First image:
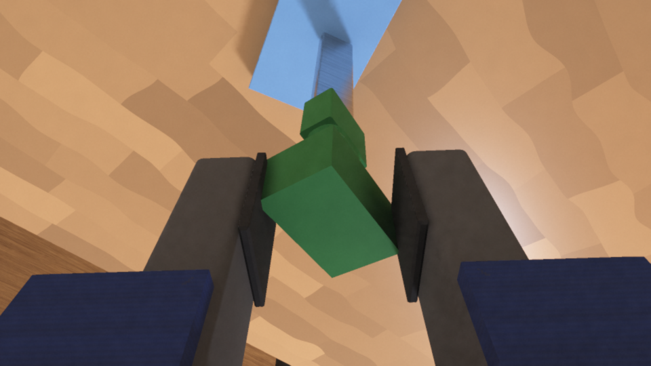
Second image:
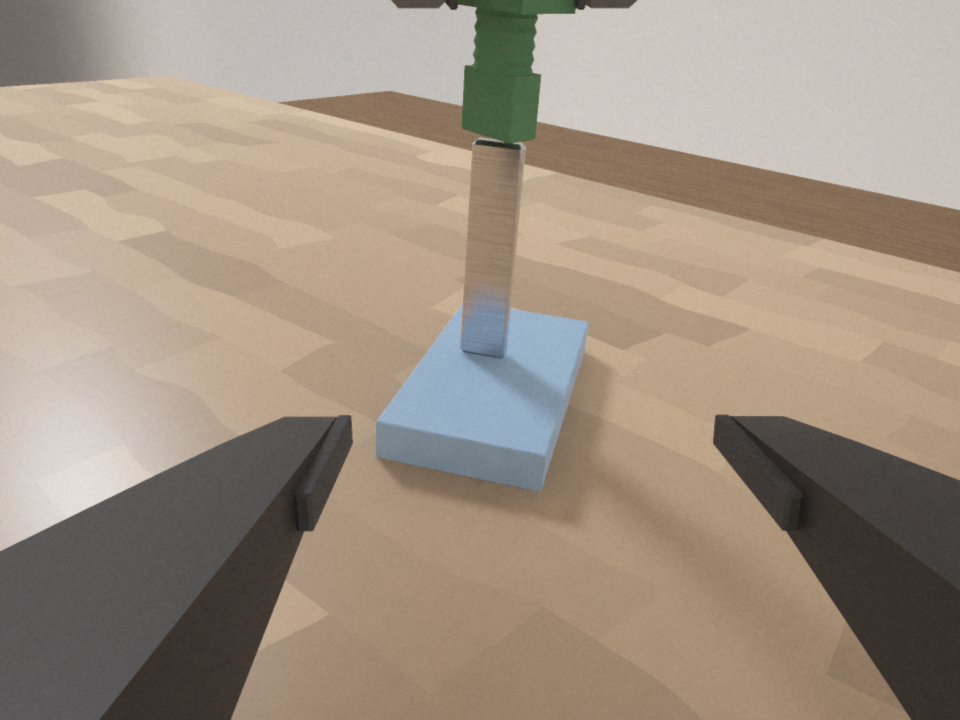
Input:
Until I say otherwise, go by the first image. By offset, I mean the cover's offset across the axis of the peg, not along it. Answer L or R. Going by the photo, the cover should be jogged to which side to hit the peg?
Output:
L
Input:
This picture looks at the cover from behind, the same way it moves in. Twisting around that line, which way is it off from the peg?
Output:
Clockwise.
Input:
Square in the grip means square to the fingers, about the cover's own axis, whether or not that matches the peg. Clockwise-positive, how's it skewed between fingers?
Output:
-31°
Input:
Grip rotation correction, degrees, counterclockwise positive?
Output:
-31°
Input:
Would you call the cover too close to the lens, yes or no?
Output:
Yes
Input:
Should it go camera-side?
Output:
No.
